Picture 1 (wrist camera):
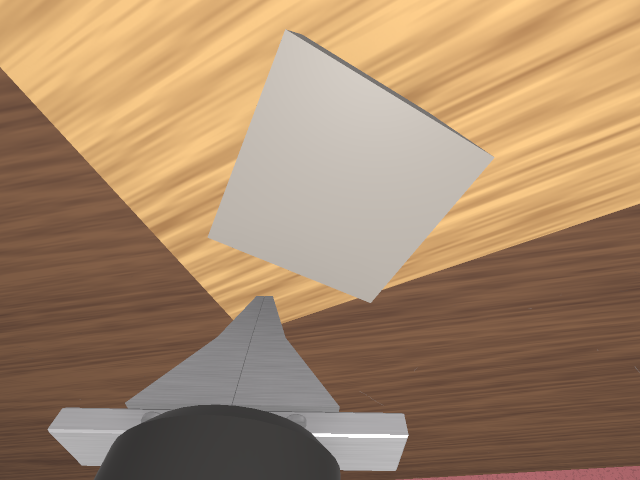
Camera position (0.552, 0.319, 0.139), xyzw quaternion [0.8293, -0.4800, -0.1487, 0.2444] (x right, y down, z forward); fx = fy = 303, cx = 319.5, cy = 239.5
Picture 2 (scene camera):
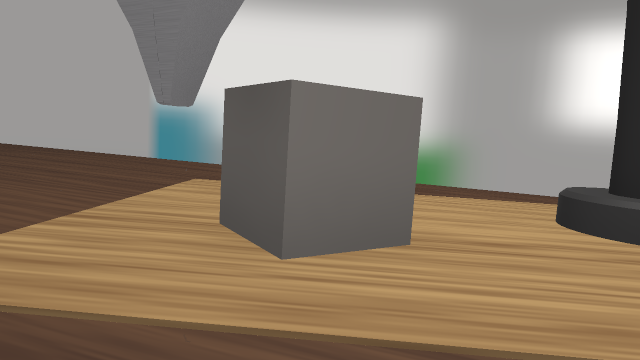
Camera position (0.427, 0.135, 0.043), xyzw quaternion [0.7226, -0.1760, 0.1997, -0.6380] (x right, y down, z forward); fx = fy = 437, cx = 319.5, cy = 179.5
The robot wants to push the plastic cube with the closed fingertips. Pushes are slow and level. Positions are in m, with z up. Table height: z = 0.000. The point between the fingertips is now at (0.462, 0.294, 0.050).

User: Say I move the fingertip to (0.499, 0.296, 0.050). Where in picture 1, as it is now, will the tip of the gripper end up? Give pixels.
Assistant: (305, 236)

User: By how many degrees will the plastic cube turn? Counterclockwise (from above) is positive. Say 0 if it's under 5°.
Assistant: 0
